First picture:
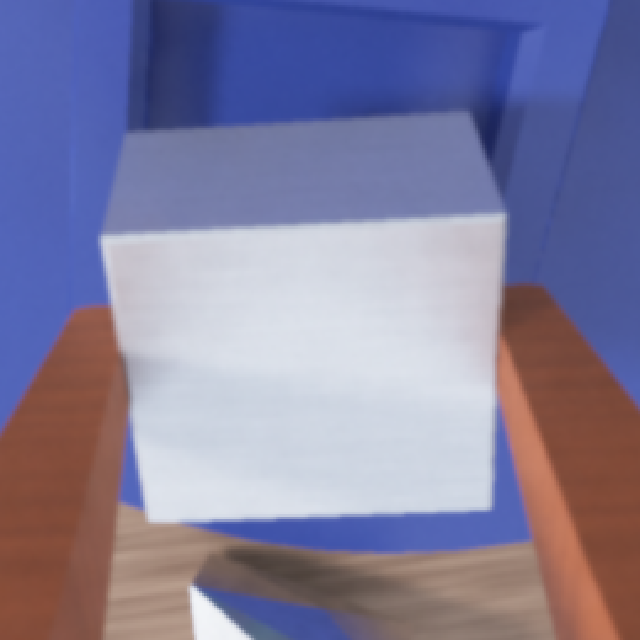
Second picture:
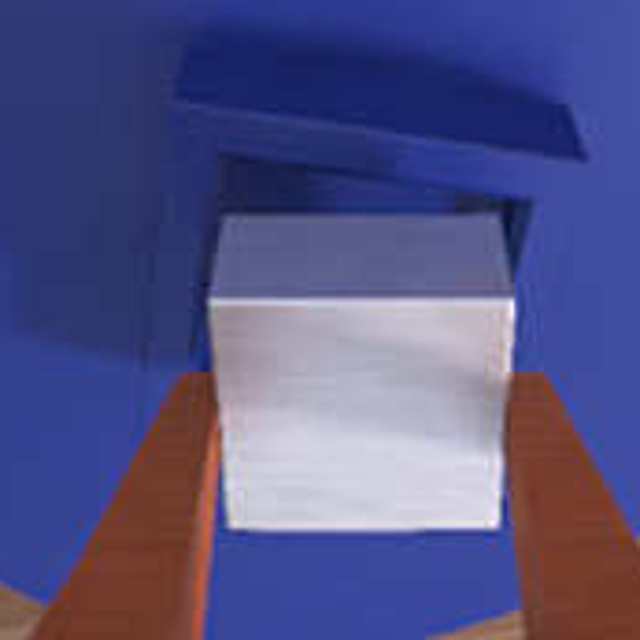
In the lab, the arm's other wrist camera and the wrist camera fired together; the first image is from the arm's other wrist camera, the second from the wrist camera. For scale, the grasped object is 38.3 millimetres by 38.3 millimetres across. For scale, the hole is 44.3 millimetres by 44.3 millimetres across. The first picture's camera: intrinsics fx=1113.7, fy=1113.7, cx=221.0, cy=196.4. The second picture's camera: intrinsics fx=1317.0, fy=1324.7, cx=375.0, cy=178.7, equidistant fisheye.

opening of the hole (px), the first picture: (313, 184)
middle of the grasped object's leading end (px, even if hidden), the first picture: (303, 262)
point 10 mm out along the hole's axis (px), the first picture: (315, 225)
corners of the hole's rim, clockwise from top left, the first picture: (149, 2), (525, 39), (453, 339), (132, 308)
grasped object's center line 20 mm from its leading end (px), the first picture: (309, 368)
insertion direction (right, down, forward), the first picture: [0.05, -0.50, 0.86]
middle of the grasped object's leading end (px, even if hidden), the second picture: (361, 328)
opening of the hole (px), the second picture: (349, 311)
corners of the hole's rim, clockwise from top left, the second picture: (224, 165), (519, 207), (459, 438), (193, 405)
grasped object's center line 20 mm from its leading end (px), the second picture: (361, 412)
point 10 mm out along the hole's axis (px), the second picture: (350, 348)
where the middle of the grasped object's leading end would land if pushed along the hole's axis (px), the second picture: (360, 287)
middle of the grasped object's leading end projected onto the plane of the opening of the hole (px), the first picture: (301, 214)

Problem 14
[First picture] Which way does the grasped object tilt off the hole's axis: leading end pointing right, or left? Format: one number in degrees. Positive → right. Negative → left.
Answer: -1

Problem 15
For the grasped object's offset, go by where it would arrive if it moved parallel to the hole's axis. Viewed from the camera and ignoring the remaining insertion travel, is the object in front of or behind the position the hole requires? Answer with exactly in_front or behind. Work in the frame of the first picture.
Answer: behind

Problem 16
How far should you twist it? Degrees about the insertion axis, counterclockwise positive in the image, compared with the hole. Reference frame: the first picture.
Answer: -10

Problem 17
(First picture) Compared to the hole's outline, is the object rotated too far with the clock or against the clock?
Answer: against

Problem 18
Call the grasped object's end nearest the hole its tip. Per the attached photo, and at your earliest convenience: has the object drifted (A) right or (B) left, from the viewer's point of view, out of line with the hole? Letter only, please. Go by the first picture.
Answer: B

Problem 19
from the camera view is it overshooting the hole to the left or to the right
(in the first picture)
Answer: to the left
